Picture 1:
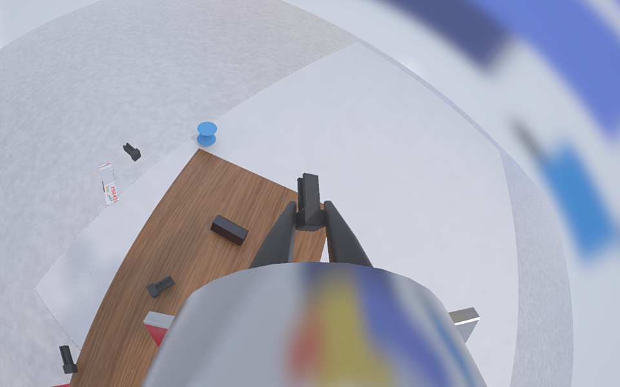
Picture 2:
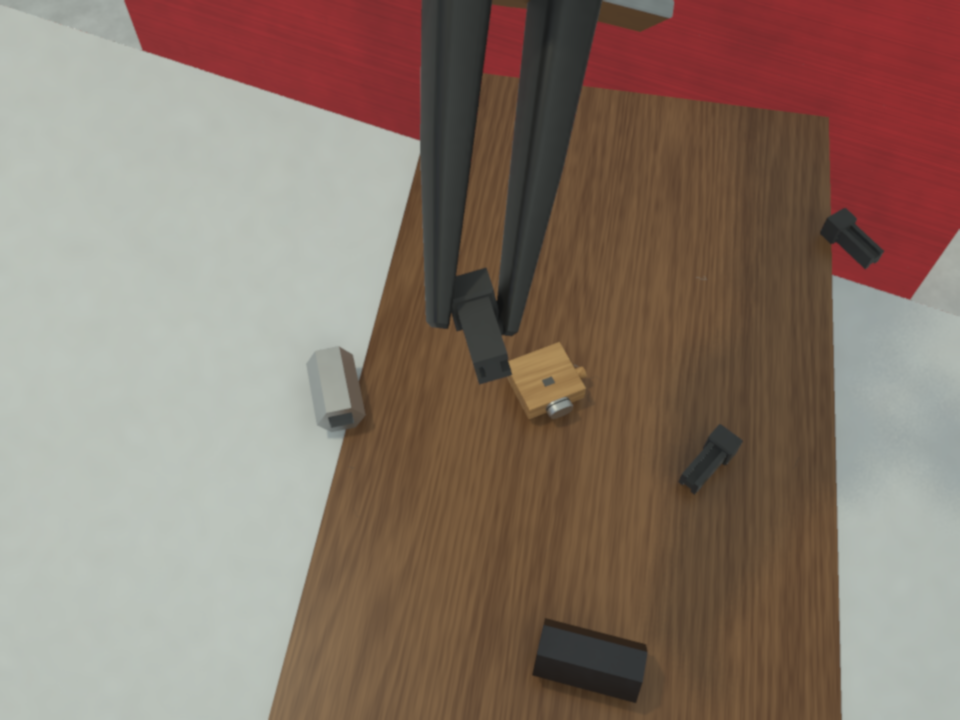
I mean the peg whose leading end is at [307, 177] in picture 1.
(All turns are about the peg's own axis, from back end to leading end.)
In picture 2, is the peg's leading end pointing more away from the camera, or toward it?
Toward
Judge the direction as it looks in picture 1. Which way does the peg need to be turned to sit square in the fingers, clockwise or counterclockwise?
Counterclockwise
